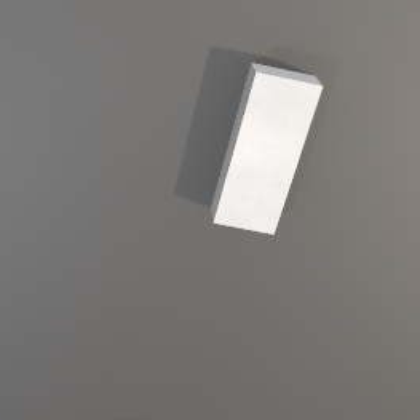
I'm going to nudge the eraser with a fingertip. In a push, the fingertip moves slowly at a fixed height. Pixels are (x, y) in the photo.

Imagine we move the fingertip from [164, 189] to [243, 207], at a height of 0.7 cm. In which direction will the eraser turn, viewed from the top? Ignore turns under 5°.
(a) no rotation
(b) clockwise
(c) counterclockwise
c

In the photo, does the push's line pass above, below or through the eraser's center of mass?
Below it

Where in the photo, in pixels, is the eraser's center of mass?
[263, 151]

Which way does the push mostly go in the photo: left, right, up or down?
right
